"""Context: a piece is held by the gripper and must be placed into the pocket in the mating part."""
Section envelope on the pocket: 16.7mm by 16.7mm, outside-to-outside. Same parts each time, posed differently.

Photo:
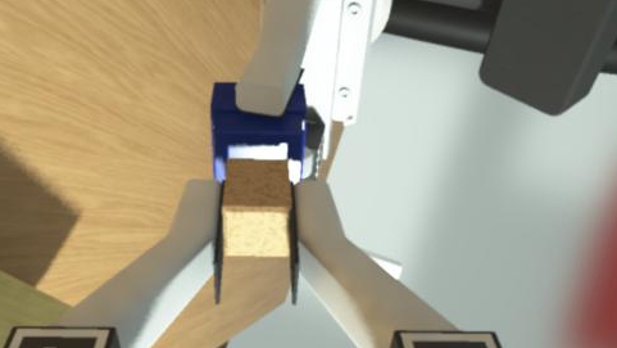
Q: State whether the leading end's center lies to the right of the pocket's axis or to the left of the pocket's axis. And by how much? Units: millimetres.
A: 0 mm
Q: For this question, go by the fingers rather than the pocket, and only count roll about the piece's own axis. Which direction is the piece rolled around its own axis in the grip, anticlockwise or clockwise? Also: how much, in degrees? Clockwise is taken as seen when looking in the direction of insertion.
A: 0 degrees
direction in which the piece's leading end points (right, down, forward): [0.00, -0.59, 0.81]
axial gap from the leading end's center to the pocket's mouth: 5 mm

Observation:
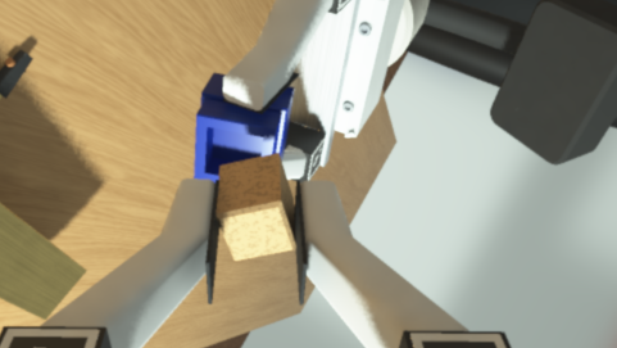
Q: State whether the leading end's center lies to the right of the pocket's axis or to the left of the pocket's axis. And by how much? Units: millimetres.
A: 9 mm right
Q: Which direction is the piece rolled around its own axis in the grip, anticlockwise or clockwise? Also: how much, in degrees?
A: 16 degrees anticlockwise
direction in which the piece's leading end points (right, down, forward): [0.00, -0.59, 0.81]
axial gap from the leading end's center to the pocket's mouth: 16 mm

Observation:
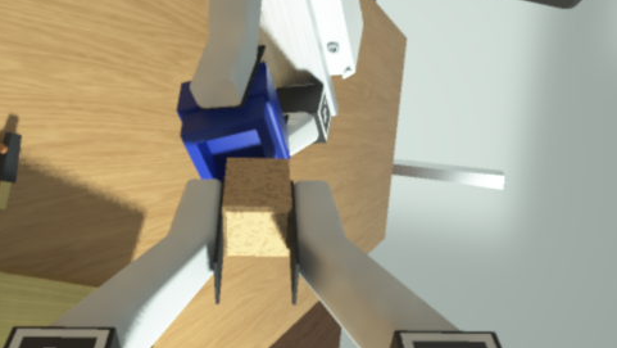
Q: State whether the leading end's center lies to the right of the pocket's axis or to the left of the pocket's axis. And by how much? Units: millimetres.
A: 6 mm right
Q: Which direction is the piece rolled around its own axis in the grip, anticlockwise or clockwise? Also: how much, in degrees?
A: 0 degrees
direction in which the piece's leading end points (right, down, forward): [0.00, -0.59, 0.81]
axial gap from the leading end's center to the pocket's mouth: 9 mm

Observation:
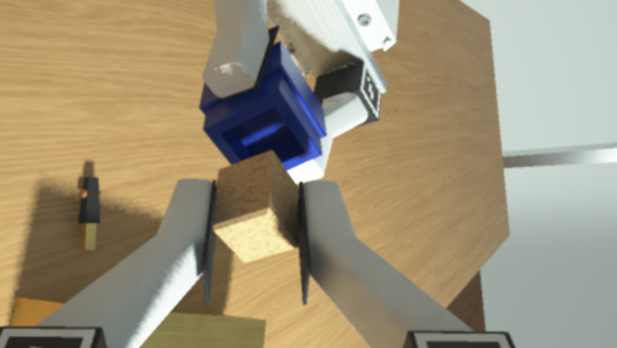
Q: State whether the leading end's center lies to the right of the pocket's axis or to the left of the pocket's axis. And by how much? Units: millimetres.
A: 1 mm left
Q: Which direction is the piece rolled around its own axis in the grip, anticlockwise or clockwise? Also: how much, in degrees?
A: 30 degrees anticlockwise
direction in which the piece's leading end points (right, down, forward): [0.06, -0.70, 0.72]
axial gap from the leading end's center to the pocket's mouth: 8 mm

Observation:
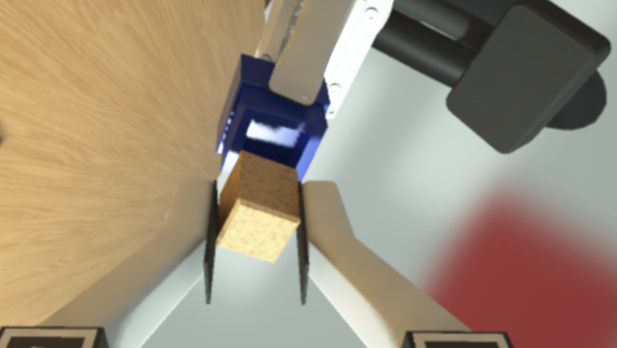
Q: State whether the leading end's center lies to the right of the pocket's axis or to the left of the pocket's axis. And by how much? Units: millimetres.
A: 4 mm left
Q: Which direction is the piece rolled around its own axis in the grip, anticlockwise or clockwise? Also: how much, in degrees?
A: 22 degrees clockwise
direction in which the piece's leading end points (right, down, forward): [0.00, -0.59, 0.81]
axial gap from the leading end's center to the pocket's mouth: 10 mm
